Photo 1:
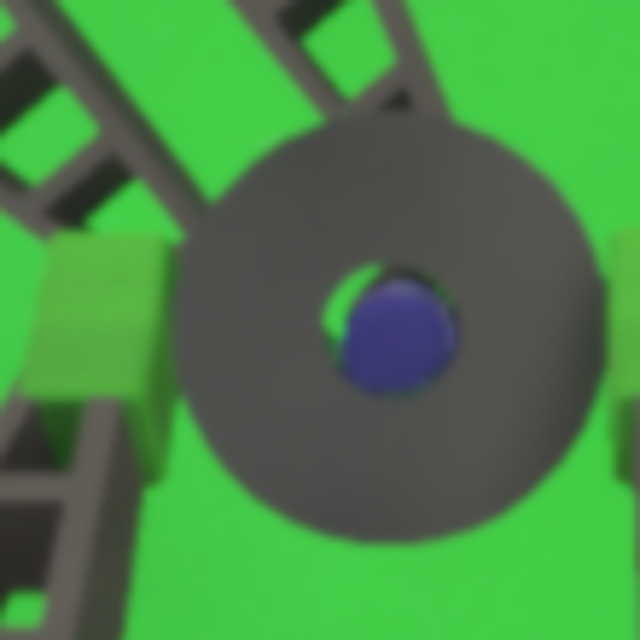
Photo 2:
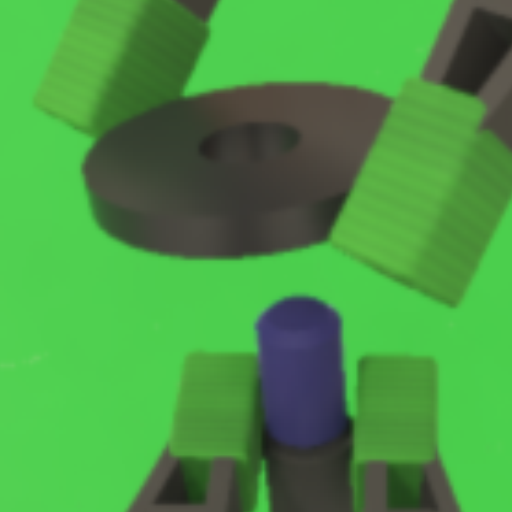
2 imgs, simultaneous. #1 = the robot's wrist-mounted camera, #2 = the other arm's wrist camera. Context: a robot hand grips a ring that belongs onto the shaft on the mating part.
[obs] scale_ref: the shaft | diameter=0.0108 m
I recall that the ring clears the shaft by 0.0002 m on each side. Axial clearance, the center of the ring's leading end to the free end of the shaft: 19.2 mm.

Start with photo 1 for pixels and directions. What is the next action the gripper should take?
Tilt the ring's rear end 5 degrees left, pivoting on its leading end. Move the ring 4 mm down in the image. Then slide it straight on.
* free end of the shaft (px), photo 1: (395, 350)
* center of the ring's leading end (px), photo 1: (390, 325)
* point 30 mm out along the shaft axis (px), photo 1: (379, 388)
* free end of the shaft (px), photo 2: (297, 312)
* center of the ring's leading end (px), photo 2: (255, 182)
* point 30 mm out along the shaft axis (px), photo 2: (275, 77)
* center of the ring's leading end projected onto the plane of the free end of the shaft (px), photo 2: (271, 326)
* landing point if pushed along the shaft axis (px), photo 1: (399, 307)
